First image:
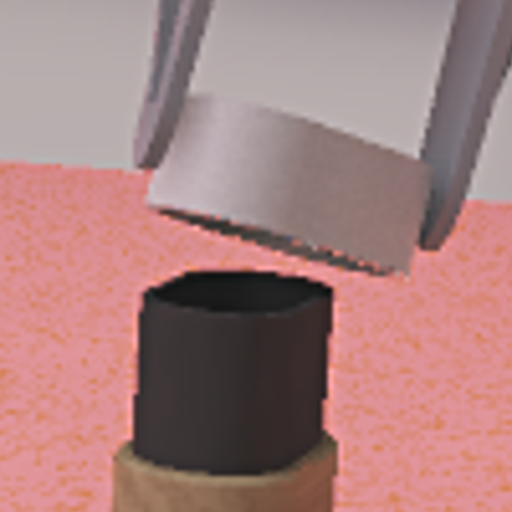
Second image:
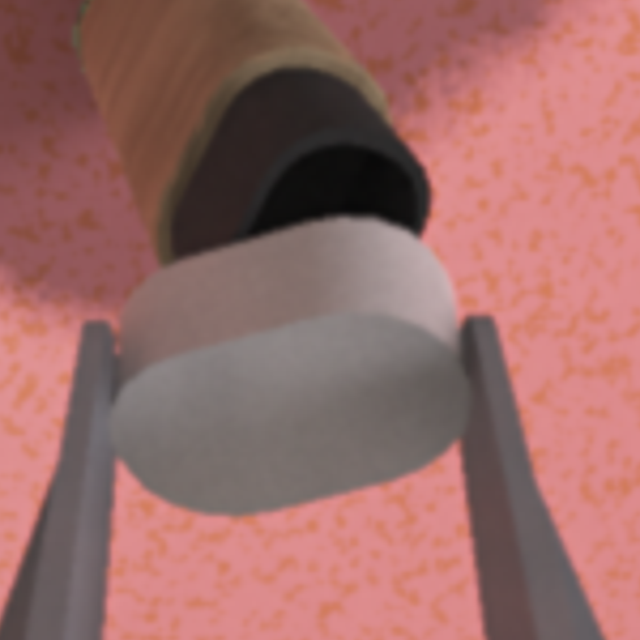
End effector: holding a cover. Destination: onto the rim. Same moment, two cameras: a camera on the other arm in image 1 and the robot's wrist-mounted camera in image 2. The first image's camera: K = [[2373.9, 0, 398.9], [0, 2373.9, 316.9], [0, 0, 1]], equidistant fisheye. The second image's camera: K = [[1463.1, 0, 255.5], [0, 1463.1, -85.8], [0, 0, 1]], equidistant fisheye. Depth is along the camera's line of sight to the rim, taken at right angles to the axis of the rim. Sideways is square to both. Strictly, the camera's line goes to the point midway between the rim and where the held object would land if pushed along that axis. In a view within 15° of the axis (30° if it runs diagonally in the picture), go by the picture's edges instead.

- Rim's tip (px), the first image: x=239, y=291
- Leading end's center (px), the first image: x=276, y=243
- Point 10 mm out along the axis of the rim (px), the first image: x=245, y=210
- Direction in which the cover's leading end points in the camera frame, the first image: [-0.25, 0.97, -0.06]
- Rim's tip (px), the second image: x=318, y=259
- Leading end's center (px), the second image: x=286, y=324
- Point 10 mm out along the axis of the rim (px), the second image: x=345, y=303
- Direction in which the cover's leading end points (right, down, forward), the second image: [-0.01, -0.44, 0.90]
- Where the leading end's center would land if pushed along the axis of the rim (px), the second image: x=273, y=300
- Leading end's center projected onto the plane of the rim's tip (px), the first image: x=273, y=286
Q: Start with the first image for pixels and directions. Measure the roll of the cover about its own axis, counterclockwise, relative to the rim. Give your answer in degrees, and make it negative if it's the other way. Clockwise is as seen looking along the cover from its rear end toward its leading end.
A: -41
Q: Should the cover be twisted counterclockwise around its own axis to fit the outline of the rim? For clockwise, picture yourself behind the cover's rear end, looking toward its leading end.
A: Yes
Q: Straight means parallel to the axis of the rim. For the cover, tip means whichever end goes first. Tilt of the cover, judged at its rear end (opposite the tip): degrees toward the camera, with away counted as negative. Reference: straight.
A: -14°
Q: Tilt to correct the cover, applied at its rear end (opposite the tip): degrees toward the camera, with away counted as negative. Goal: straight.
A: 14°
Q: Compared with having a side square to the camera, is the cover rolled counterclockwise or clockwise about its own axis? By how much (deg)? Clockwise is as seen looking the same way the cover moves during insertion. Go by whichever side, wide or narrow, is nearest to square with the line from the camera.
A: Counterclockwise, 32°
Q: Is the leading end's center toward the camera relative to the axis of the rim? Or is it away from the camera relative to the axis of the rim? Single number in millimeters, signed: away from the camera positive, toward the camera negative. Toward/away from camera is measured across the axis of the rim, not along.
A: 5.0
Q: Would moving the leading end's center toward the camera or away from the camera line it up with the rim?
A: Toward
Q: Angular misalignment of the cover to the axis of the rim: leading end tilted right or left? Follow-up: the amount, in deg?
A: Left, 11°
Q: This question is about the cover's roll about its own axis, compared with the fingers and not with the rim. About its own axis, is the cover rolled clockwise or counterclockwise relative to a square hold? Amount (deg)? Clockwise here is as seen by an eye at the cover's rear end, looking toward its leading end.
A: Counterclockwise, 20°
